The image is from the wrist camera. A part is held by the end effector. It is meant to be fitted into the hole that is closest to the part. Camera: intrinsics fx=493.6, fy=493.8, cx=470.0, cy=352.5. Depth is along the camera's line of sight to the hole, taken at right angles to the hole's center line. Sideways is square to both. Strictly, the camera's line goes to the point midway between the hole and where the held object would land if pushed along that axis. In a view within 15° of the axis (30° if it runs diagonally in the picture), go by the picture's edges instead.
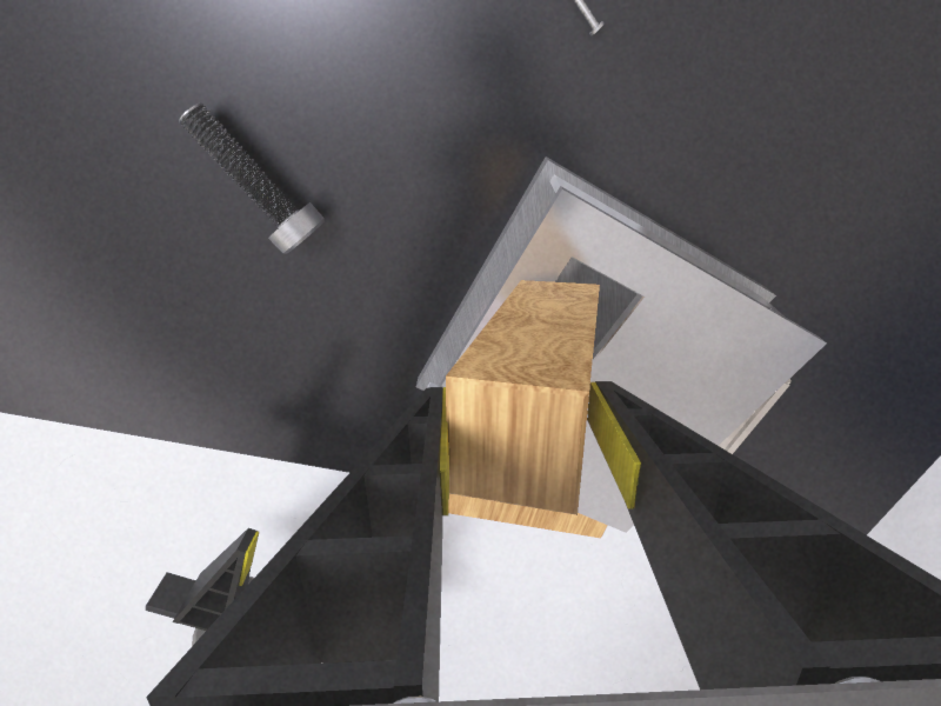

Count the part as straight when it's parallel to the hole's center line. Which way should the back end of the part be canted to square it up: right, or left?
It should be canted right.
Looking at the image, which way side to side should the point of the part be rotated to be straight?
Left
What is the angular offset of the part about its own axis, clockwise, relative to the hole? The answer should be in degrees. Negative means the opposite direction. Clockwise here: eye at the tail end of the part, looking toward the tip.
-29.4
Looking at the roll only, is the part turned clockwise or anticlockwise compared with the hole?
anticlockwise
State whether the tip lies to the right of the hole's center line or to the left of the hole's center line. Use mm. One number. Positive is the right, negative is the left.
-9.4
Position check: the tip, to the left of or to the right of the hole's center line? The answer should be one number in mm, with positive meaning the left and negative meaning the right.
9.4
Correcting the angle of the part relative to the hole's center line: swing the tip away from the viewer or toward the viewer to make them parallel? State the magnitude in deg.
13.8 deg toward
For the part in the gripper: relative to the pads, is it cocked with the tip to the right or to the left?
right
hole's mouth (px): (583, 312)
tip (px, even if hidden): (557, 318)
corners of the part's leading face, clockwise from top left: (523, 282), (596, 286), (590, 355), (521, 348)
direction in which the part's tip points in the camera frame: [0.26, -0.34, 0.90]
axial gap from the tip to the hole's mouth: 5.0 mm
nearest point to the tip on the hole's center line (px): (585, 318)
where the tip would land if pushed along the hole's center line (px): (555, 312)
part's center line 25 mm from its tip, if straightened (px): (566, 355)
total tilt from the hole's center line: 16.2 deg
